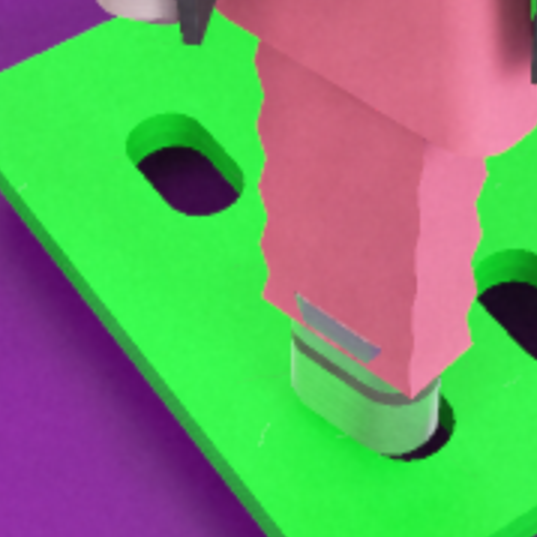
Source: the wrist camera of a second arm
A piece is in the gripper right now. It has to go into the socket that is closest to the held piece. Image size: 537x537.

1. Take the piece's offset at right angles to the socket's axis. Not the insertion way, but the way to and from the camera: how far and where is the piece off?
1.1 mm too close to the camera
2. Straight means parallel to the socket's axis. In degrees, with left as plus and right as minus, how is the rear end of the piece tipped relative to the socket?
-3.5°
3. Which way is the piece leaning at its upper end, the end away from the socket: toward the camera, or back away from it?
Back away from it
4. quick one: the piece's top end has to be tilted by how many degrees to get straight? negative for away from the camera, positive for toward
+4.7°
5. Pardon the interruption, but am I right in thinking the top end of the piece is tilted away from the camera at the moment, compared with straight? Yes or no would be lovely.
Yes
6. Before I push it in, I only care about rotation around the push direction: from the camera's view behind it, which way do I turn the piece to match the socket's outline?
Clockwise
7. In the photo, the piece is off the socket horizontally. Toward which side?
The left side
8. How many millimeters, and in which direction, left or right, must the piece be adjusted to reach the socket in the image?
1.9 mm, right
